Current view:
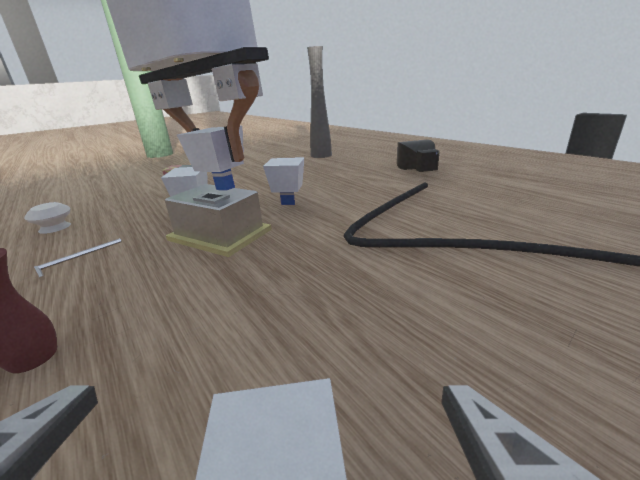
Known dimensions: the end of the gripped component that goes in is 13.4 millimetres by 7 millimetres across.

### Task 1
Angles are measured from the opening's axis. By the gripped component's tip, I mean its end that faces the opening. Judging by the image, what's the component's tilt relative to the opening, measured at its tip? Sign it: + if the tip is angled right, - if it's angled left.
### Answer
2.7°
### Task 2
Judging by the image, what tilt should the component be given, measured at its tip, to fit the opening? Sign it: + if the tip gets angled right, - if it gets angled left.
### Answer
-2.7°
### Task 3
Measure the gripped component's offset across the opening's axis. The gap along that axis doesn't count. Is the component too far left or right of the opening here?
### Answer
right
